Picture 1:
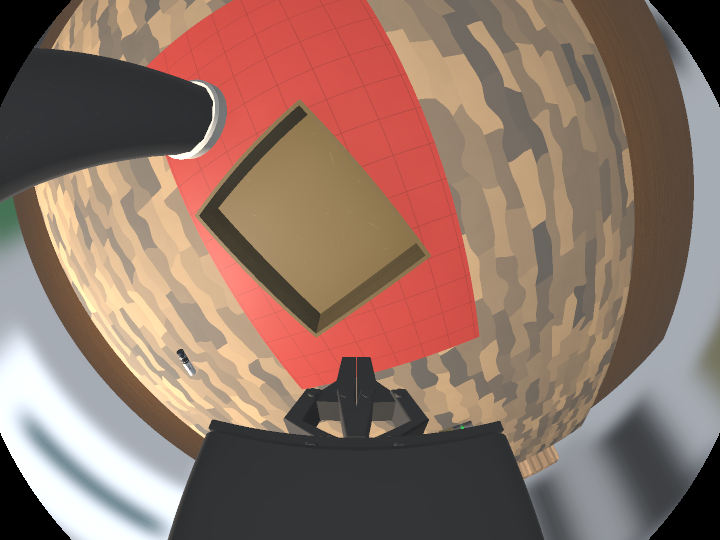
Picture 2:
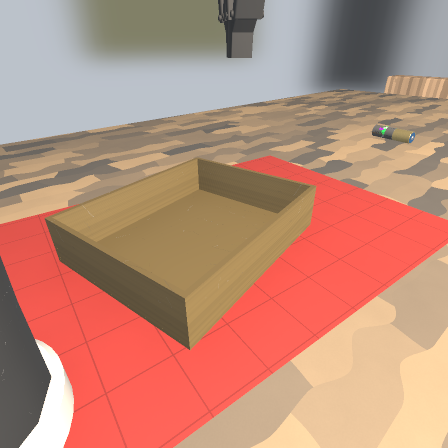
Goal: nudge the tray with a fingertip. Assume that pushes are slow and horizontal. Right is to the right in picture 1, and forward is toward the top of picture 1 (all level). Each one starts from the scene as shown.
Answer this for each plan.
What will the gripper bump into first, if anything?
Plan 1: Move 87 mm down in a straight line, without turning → Nothing
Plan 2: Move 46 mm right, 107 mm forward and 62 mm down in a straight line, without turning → Nothing
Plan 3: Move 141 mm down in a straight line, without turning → The tray
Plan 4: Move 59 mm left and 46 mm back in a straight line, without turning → Nothing
